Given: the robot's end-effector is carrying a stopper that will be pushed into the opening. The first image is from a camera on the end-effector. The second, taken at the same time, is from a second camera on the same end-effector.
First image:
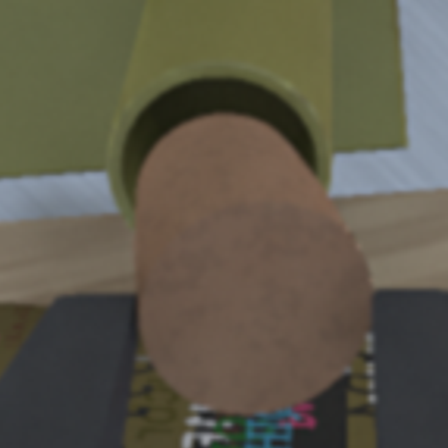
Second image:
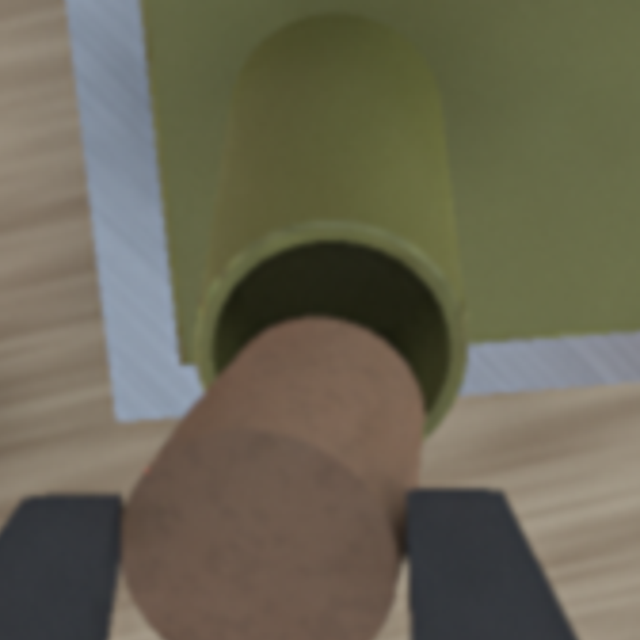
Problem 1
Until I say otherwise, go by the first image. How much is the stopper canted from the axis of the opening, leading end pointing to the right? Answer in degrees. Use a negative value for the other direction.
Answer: -10

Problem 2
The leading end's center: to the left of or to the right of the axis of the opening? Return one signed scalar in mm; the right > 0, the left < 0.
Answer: 0.4

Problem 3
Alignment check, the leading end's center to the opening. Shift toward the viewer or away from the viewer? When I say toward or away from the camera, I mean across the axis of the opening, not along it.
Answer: away

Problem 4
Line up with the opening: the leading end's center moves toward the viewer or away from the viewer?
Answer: away
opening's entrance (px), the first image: [219, 168]
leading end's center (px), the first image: [220, 192]
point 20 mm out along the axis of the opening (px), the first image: [208, 259]
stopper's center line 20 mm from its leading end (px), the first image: [251, 289]
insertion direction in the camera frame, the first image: [-0.02, -0.30, 0.95]
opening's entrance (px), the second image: [331, 351]
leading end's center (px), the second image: [323, 412]
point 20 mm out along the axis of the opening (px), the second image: [329, 462]
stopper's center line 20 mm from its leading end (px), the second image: [268, 533]
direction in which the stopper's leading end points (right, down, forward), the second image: [0.16, -0.30, 0.94]
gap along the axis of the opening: 8.7 mm
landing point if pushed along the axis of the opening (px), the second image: [324, 366]
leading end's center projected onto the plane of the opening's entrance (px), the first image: [225, 156]

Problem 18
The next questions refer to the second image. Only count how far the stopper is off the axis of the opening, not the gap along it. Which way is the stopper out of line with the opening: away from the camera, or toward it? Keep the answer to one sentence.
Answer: It is out of line away from the camera.

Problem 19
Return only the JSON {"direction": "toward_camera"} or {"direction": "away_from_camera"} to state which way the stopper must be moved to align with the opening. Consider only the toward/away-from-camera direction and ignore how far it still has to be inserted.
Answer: {"direction": "toward_camera"}

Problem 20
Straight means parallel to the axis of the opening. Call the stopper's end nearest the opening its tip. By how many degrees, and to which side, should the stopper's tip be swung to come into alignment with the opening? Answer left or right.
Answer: 10 degrees, left

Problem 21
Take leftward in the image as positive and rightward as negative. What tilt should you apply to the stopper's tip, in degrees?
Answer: 10°
